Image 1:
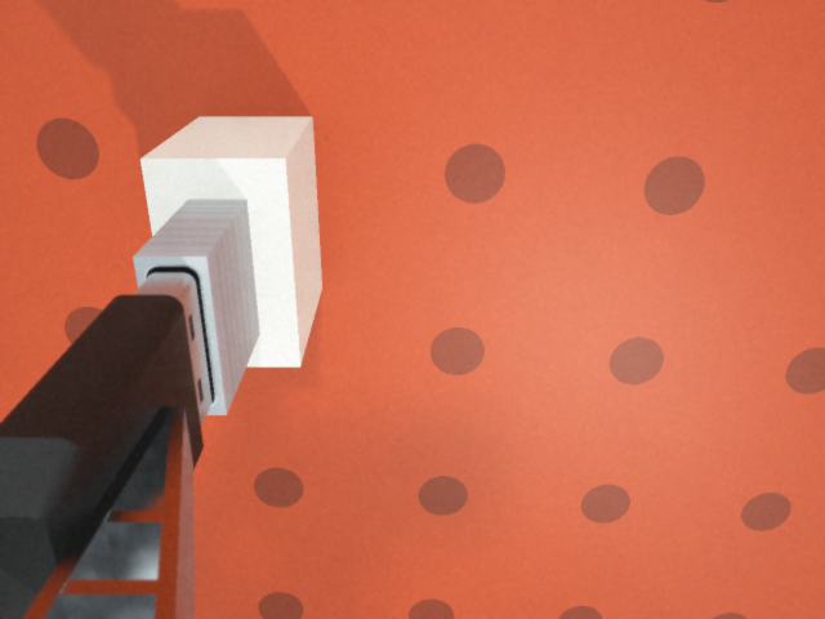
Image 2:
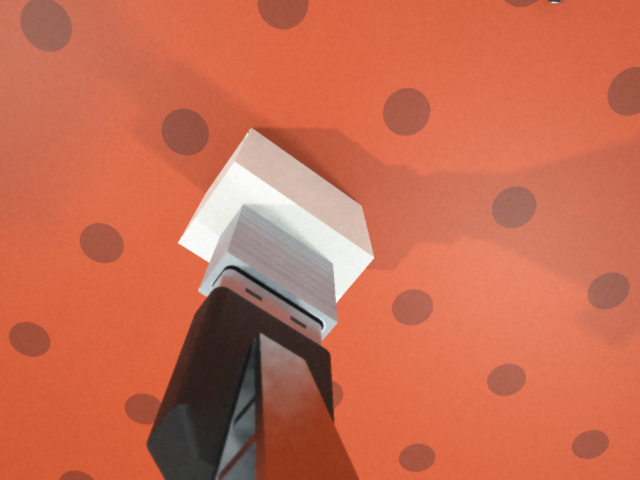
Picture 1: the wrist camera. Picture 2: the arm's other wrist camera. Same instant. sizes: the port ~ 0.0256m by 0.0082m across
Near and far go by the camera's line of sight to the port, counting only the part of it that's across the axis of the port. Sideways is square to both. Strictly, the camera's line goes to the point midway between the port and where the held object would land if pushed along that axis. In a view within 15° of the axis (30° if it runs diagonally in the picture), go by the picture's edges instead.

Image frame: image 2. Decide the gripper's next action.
It's lined up and straight, so guide it straight in.

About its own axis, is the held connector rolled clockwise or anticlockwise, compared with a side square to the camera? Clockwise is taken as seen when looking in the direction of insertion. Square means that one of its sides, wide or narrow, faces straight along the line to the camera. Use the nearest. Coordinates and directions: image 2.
Clockwise

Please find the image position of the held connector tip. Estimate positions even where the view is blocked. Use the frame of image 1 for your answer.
(180, 344)

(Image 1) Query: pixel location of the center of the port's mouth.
(182, 339)

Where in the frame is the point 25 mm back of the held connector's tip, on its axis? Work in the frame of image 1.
(125, 433)

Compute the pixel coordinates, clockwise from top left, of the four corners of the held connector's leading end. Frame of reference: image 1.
(145, 272), (195, 272), (213, 410), (167, 410)

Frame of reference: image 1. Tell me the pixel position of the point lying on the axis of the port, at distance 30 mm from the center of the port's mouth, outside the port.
(114, 450)

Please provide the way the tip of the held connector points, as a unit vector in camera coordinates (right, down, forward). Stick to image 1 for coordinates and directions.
[0.00, -0.42, 0.91]

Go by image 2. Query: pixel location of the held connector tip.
(267, 309)

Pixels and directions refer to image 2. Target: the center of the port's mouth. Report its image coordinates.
(268, 307)

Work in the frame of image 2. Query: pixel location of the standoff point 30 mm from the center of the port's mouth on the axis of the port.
(256, 395)

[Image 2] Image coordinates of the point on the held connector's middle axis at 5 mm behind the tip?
(265, 321)

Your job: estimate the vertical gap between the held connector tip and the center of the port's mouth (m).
0.0012

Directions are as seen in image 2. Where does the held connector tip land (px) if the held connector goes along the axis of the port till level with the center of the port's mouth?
(267, 307)

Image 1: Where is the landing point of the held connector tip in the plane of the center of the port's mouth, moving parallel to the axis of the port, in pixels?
(182, 340)
